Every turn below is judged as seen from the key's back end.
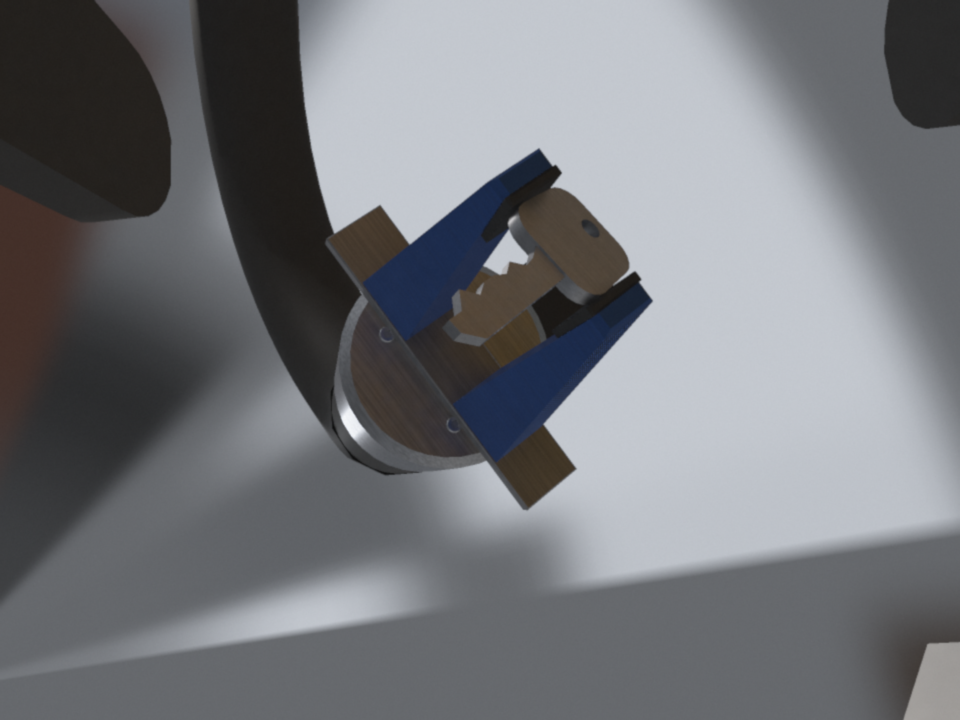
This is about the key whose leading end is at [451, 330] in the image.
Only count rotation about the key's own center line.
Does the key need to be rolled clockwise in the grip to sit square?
No

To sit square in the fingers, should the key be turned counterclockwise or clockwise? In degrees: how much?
Counterclockwise, 5°

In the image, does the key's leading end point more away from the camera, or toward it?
Toward
